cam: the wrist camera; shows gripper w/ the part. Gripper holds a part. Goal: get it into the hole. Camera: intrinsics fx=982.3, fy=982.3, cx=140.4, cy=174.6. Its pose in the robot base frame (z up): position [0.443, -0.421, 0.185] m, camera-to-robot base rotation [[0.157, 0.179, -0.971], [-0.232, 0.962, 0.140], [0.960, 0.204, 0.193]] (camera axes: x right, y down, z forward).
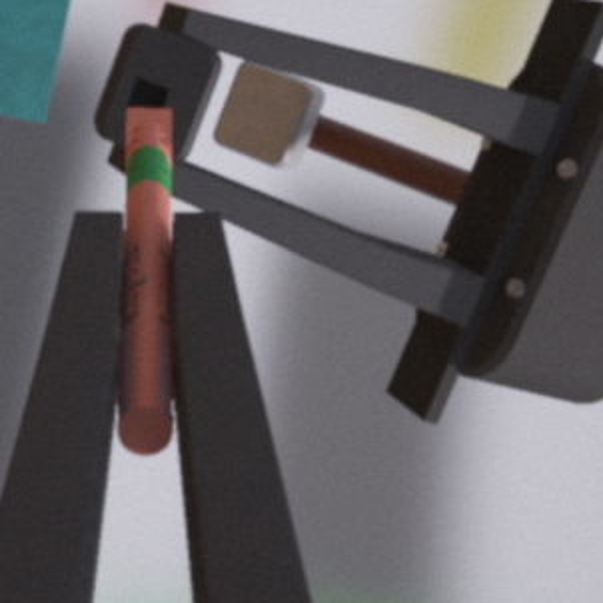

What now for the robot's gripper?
Tilt the part's rear end 3.1° right and 34.4° toward the top of the picture, pivoting on its tip. Turn it 20.8° clockwise, as seen from its rear end. Shift the part 3 mm right and 1 mm toward the bottom of the picture. Then guide it straight in.
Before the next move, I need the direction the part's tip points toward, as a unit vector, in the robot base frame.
[-0.83, -0.56, 0.01]
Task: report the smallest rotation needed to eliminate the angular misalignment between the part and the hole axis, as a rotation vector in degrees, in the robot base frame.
[-4, 5, -34]
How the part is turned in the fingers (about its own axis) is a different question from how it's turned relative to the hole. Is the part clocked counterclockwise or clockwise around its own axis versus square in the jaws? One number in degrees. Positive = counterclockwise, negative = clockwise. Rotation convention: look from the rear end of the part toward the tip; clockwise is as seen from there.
0.0
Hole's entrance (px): (147, 100)
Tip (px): (149, 124)
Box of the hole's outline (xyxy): [124, 76, 171, 123]
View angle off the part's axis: 40.4°
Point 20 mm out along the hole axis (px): (153, 108)
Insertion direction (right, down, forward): [-0.05, -0.16, 0.99]
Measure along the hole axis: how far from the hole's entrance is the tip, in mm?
Unclear from nearly end-on: probably 41 to 63 mm. A side view would help.
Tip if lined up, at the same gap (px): (169, 131)
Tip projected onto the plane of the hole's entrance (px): (133, 95)
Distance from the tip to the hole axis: 3 mm
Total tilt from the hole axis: 34.5°
